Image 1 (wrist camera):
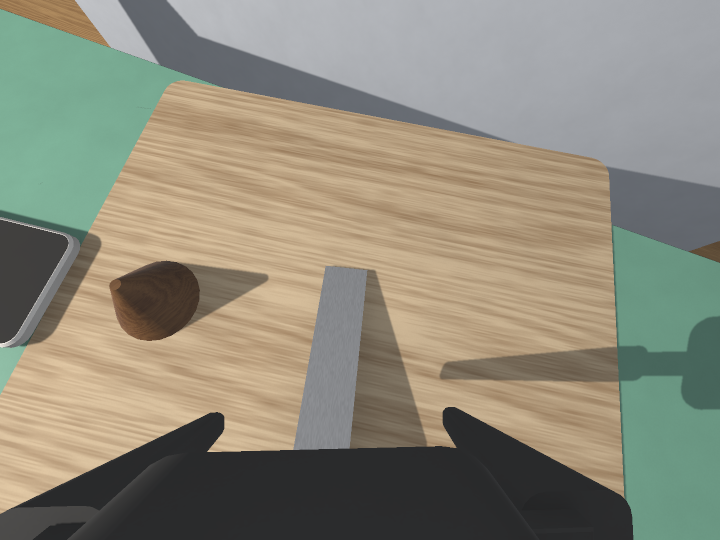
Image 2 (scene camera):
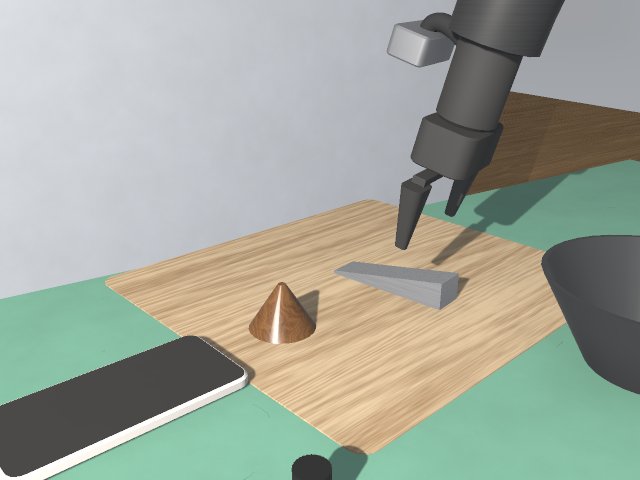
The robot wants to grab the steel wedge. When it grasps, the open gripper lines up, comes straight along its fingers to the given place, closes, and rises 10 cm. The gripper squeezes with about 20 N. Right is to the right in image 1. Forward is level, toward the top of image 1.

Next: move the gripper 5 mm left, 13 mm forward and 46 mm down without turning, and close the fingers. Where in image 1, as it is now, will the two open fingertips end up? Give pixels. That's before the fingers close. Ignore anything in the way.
(251, 382) and (408, 379)

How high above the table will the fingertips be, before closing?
12 mm

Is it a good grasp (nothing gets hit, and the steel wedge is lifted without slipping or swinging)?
Yes

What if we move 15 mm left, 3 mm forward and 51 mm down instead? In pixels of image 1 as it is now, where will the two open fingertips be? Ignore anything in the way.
(234, 400) and (390, 397)

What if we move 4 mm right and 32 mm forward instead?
(244, 341) and (446, 338)

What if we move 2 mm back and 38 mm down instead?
(253, 413) and (423, 409)

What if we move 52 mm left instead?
(94, 423) and (316, 418)

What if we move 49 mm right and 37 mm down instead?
(347, 409) and (513, 405)

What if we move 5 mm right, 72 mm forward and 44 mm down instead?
(278, 280) and (420, 278)

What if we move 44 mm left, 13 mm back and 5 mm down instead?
(116, 455) and (336, 450)

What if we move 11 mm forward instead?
(228, 392) and (440, 388)
